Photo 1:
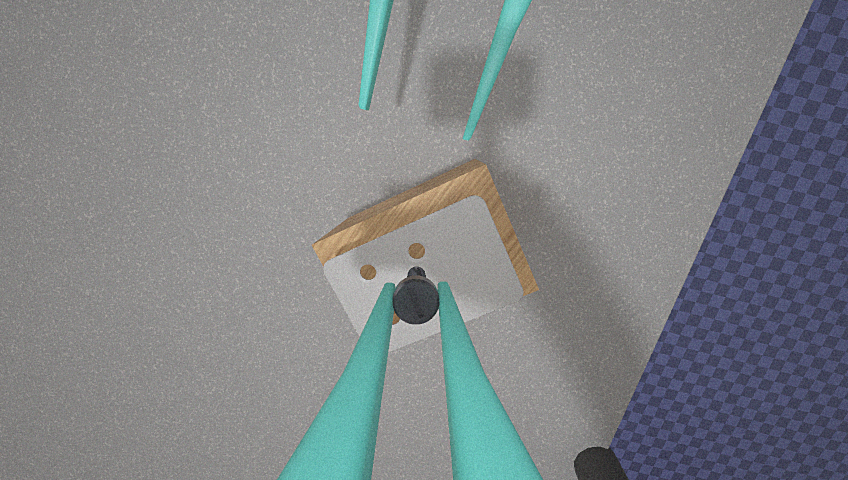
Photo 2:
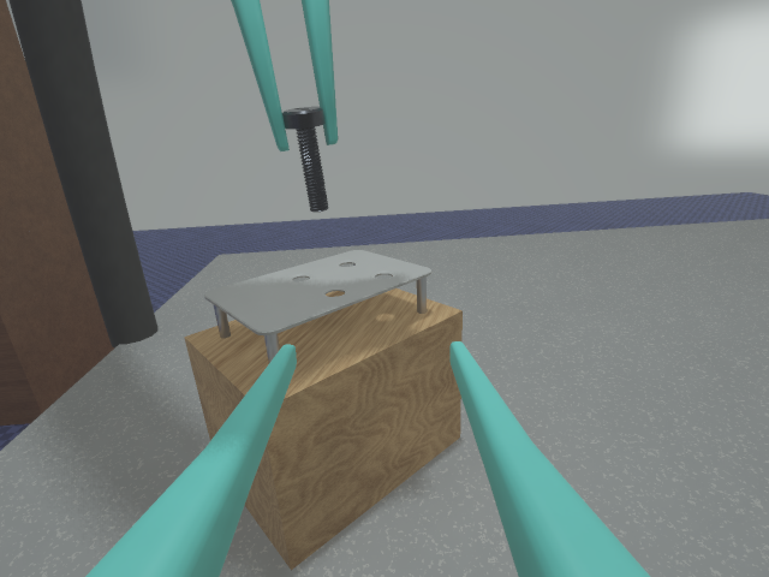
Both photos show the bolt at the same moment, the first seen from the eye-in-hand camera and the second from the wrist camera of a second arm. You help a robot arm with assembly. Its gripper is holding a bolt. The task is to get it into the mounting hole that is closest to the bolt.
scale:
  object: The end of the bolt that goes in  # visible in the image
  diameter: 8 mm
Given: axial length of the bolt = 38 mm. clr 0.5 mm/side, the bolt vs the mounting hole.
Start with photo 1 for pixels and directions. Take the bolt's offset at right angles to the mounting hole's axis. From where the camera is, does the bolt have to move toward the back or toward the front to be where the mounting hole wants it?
back

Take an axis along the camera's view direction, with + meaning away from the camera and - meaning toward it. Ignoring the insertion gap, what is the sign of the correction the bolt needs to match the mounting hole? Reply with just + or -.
+

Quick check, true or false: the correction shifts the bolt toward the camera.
False

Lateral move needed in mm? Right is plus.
-2.8 mm

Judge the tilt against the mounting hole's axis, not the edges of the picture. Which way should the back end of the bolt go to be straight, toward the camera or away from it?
Away from the camera, by 8°.

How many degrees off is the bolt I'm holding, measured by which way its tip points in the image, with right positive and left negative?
-3°
